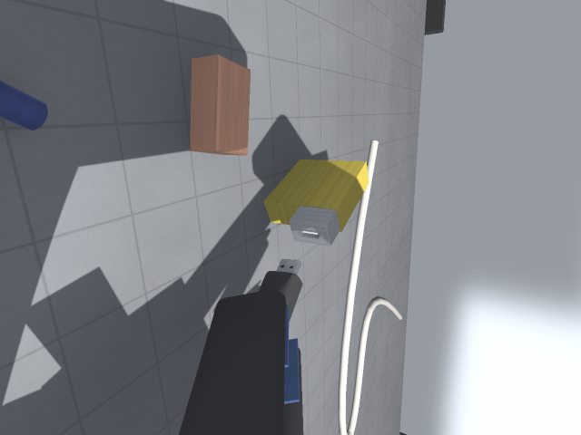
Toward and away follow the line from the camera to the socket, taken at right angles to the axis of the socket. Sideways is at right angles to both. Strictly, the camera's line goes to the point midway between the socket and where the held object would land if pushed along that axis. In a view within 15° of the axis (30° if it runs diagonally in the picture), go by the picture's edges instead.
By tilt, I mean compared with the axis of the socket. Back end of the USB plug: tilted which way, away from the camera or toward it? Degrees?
Away from the camera, 6°
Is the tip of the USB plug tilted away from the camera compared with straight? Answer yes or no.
no
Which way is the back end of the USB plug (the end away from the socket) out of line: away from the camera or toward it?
Away from the camera
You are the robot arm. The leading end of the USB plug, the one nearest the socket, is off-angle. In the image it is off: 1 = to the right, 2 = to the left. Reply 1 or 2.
2
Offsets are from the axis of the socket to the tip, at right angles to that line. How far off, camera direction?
1.1 mm too close to the camera.
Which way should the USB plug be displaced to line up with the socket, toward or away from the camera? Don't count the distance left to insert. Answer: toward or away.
away
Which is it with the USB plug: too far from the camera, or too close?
Too close to the camera, 1.1 mm.
